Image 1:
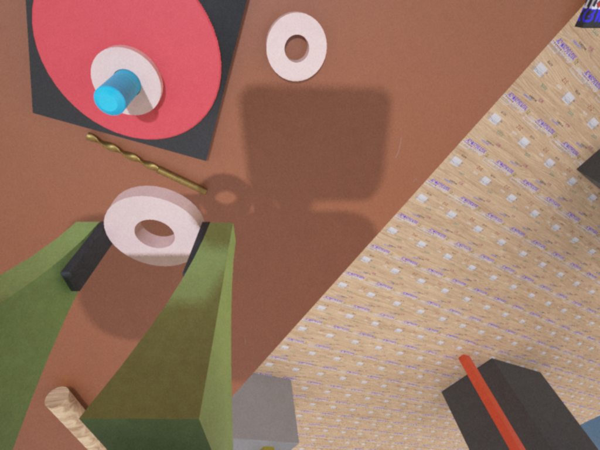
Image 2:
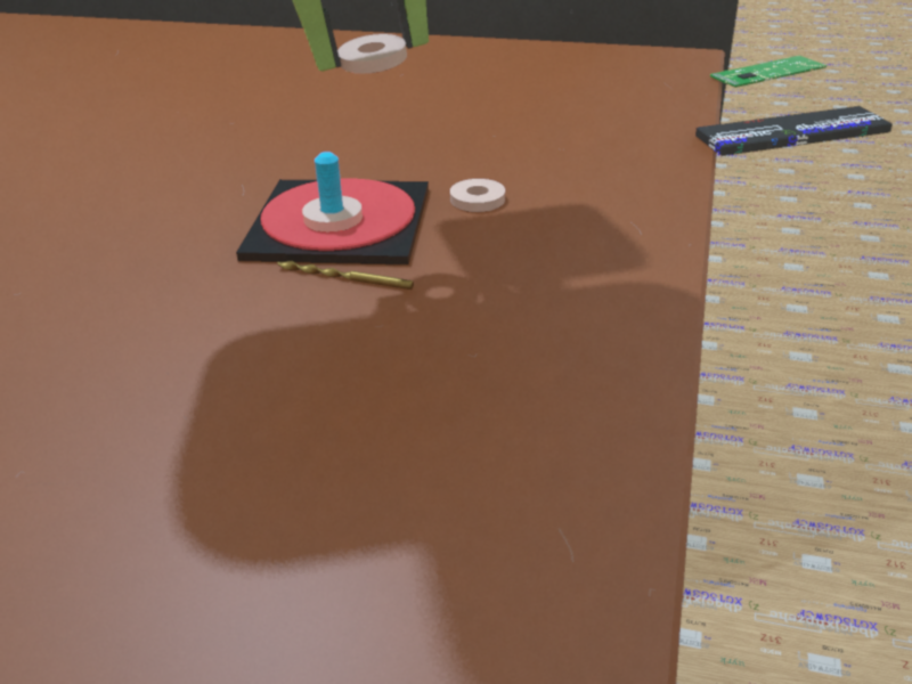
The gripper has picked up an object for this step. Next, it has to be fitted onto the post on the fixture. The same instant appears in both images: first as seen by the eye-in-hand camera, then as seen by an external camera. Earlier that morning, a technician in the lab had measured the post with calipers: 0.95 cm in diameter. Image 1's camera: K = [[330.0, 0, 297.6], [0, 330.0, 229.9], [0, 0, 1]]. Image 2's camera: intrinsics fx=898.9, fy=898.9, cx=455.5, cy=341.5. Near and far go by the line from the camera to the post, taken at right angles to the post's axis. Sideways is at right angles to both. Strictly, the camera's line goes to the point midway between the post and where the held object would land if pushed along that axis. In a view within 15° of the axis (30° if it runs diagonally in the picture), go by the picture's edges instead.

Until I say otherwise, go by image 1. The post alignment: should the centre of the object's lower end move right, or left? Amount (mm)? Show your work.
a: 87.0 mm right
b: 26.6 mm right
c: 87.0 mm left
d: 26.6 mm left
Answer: Leading end at [159, 222], post at [108, 102]
Gap along the axis ≈ 41.1 mm
Pushed straight on, it lands at [180, 155]
Its miss has a component of 88.3 px right
Scale that way ≈ 3.32 px/mm
Offset = 88.3 / 3.32 = 26.6 mm
Answer: d
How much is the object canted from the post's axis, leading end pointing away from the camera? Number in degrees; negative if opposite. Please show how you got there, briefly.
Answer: If it were straight, the object would be seen about 38° from end-on
It's seen about 44° from end-on
Its tail end leans 44 - 38 = 6° away from the camera, so its leading end points toward the camera
Answer: -6
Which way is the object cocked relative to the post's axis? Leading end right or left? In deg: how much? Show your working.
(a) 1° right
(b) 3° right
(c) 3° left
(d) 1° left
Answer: Leading end at [159, 222]
10 mm back along its center line: [148, 249]
If it were straight, that would be at [152, 247]
The difference has a component of 2.1 px left
At about 4.32 px/mm, that's 2.1 / 4.32 = 0.5 mm
Its tail end leans asin(0.5 / 10) = 3° that way, so its leading end points right
Answer: b
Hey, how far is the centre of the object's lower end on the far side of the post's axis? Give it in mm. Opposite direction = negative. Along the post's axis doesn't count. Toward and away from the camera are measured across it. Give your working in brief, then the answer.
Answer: Image 1: leading end at [159, 222], post at [108, 102]
Image 2: leading end at [373, 60], post at [325, 154]
Let g be the gap along the axis, d the offset away from image 1's camera, and s the offset to the right in image 1
s ≈ 26.6 mm
In image 1 it looks 15.4 mm out along the axis: 0.44 g + 0.87 d - 0.21 s = 15.4
In image 2 it looks 31.5 mm out along the axis: 0.92 g - 0.32 d - 0.2 s = 31.5
Solving: g = 41.2 mm, d = 3.3 mm
Answer: 3.3
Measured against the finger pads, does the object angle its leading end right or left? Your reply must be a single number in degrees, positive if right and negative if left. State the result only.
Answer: -2
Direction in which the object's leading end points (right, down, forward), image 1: [-0.04, -0.66, 0.75]
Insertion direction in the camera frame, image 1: [-0.14, -0.62, 0.77]
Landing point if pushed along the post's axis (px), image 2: [381, 167]
